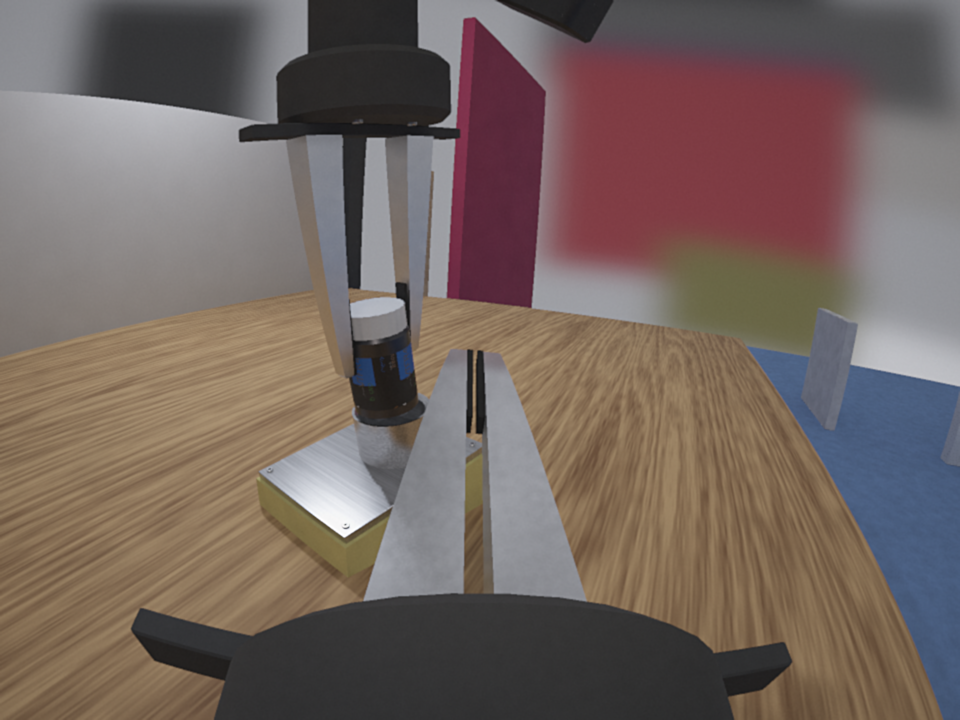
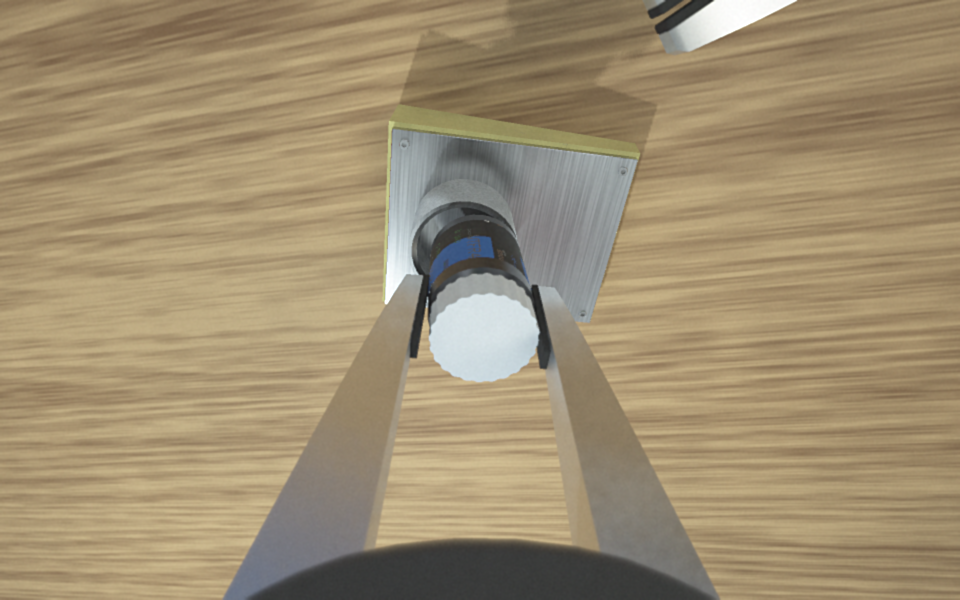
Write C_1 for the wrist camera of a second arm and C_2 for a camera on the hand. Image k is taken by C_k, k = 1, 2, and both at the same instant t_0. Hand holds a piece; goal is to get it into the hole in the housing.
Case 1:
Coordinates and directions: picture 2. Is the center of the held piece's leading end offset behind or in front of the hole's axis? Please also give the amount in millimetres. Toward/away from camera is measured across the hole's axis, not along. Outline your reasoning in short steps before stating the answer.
Picture 2: leading end at (474, 254), hole at (463, 253)
Picture 1: leading end at (387, 406), hole at (391, 407)
Let g be the gap along the axis, d the offset away from picture 2's camera, and s the offset to the right in picture 2
s ≈ 4.7 mm
In picture 2 it looks 0.1 mm out along the axis: 0.45 g + 0.89 d - 0.02 s = 0.1
In picture 1 it looks 1.0 mm out along the axis: 0.9 g + 0.31 d - 0.32 s = 1.0
Solving: g = 3.3 mm, d = -1.4 mm
Final answer: 1.4 mm in front
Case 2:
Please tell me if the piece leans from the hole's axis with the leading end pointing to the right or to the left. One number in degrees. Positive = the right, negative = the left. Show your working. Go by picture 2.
Leading end at (474, 254)
50 mm back along its center line: (482, 325)
If it were straight, that would be at (477, 323)
The difference has a component of 5.0 px to the right
At about 3.1 px/mm, that's 5.0 / 3.1 = 1.6 mm
Its rear end leans asin(1.6 / 50) = 2° that way, so its leading end points to the left
Final answer: -2
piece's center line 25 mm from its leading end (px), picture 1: (380, 365)
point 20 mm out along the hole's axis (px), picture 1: (387, 375)
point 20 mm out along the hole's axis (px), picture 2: (463, 277)
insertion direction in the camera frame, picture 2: [-0.03, -0.53, 0.85]
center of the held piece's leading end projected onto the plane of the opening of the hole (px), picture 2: (474, 250)
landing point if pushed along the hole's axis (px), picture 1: (387, 411)
